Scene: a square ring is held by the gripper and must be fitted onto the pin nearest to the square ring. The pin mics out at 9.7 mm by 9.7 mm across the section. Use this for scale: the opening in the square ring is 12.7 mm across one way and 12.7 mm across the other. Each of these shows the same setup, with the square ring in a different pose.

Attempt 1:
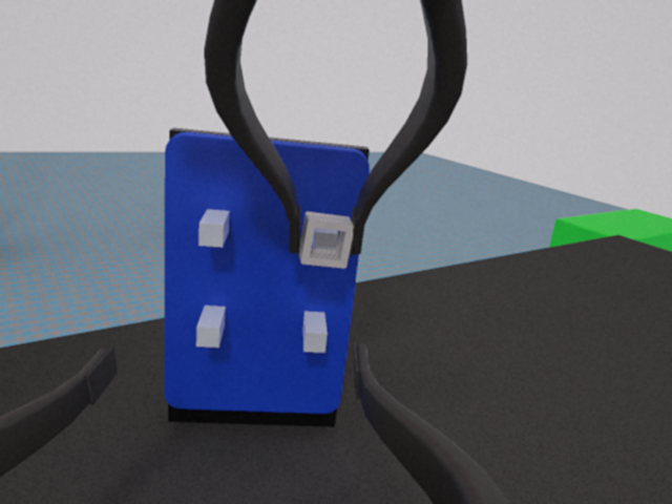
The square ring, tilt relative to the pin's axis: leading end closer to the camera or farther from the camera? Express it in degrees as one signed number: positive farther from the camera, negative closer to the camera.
-3

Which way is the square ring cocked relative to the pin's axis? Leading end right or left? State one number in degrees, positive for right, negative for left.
-5

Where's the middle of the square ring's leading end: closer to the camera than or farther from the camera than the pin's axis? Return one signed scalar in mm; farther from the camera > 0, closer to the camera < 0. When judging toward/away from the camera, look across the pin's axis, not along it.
-4.6
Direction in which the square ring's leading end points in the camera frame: [-0.18, -0.36, 0.92]

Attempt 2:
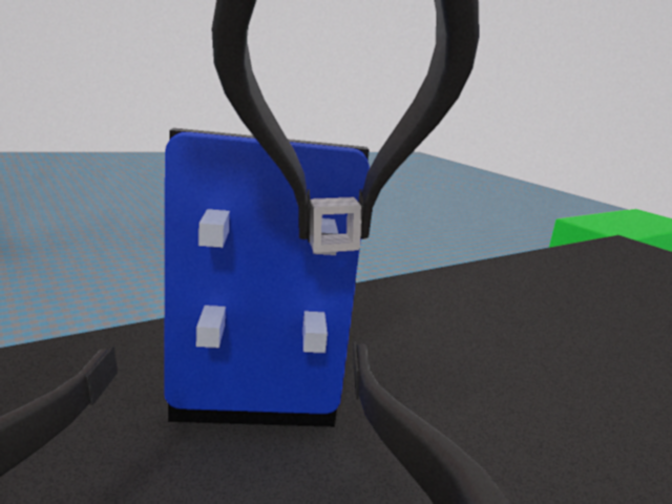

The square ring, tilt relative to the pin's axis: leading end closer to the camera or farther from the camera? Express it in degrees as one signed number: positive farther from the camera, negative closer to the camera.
-4

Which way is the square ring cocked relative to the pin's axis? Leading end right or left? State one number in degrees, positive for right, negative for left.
-7

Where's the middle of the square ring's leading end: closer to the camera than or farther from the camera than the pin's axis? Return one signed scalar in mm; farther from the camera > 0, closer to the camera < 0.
-11.0
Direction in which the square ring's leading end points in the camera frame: [-0.22, -0.37, 0.90]

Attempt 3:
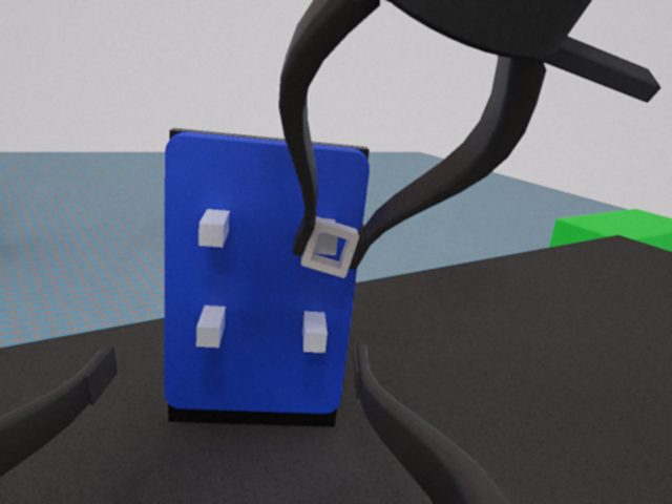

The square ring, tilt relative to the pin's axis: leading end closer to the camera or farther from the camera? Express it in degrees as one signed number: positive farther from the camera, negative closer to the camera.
+5

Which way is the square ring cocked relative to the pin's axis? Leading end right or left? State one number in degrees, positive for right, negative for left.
+2

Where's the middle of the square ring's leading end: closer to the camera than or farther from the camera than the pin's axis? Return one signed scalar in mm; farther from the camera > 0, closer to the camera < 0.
-0.4
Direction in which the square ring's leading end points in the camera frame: [-0.05, -0.25, 0.97]

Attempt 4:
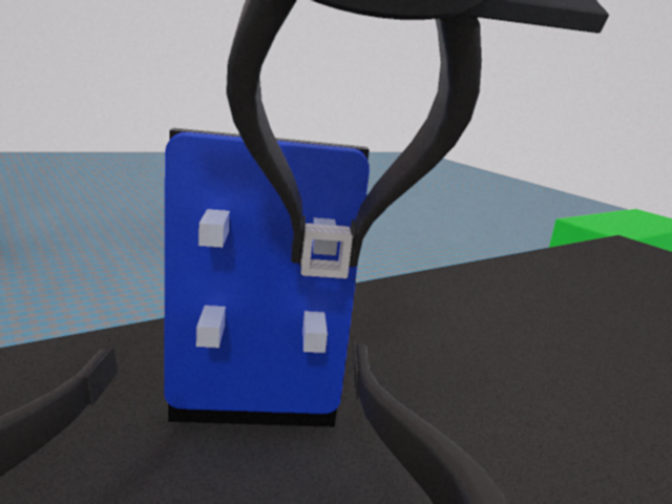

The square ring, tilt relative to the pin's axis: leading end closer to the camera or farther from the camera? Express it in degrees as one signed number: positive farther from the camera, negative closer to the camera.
0

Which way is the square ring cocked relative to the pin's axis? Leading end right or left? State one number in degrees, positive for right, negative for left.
0

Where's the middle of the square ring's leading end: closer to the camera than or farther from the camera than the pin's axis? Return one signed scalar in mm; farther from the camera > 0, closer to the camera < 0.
+0.1
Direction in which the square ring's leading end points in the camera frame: [-0.09, -0.33, 0.94]
